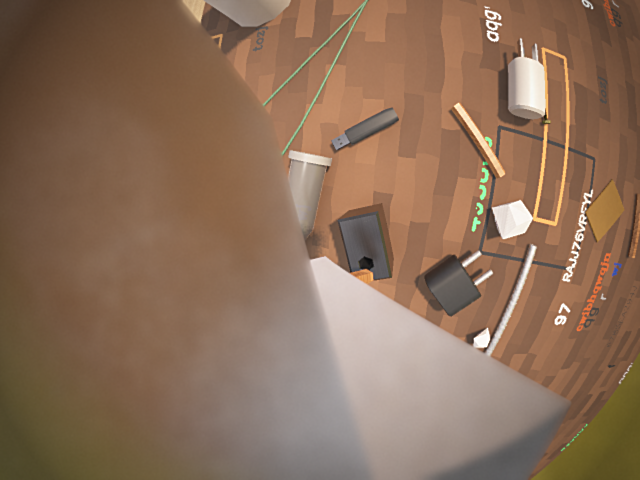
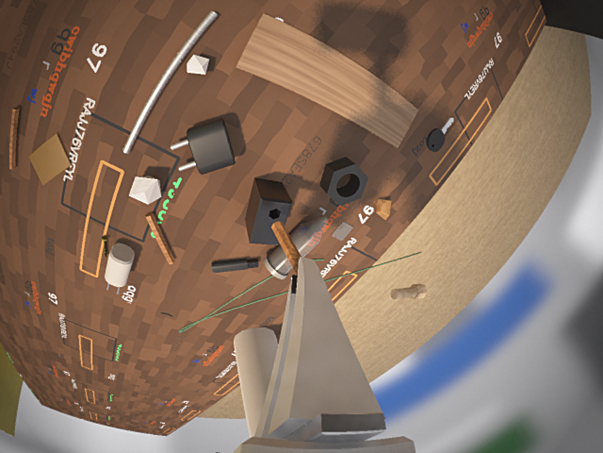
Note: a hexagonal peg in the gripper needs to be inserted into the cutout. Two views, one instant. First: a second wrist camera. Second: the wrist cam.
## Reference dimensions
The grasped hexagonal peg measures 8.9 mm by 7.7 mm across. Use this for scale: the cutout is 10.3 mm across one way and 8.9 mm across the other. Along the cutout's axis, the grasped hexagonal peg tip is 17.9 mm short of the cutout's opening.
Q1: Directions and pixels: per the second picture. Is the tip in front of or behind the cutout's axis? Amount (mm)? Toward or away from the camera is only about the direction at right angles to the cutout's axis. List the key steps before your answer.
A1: The second picture: tip at (276, 224), cutout at (274, 214)
The first picture: tip at (367, 276), cutout at (366, 264)
Let g be the gap along the axis, d the offset away from the second picture's camera, and s the offset to the right in the second picture
s ≈ -1.4 mm
In the second picture it looks 7.6 mm out along the axis: 0.55 g + 0.83 d + 0.01 s = 7.6
In the first picture it looks 6.6 mm out along the axis: 0.37 g - 0.42 d + 0.83 s = 6.6
Solving: g = 17.9 mm, d = -2.7 mm
So: 2.7 mm in front
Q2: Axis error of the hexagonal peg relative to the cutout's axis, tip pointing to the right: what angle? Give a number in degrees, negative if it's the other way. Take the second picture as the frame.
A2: -7
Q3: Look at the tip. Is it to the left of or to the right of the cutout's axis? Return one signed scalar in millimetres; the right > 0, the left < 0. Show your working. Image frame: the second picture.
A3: Tip at (276, 224), cutout at (274, 214)
Gap along the axis ≈ 17.9 mm
Pushed straight in, it lands at (272, 212)
Its miss has a component of 1.8 px to the left
Scale that way ≈ 1.25 px/mm
Offset = 1.8 / 1.25 = 1.4 mm
So: -1.4
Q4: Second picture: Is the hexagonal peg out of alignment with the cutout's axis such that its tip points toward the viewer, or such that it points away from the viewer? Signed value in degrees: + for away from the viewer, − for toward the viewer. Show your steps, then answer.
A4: If it were straight, the hexagonal peg would be seen about 36° from end-on
It's seen about 60° from end-on
Its back end leans 60 - 36 = 24° away from the viewer, so its tip points toward the viewer
So: -24
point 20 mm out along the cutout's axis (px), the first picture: (361, 276)
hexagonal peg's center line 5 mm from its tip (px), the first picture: (362, 277)
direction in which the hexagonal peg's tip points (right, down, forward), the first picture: [0.63, -0.02, 0.78]
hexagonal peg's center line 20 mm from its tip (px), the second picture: (288, 246)
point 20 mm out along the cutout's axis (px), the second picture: (280, 228)
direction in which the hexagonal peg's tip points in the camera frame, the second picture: [-0.46, -0.77, 0.45]
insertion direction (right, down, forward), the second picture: [-0.29, -0.55, 0.78]
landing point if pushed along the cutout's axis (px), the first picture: (370, 265)
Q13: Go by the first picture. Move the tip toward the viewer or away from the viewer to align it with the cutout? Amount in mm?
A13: 0.0 mm
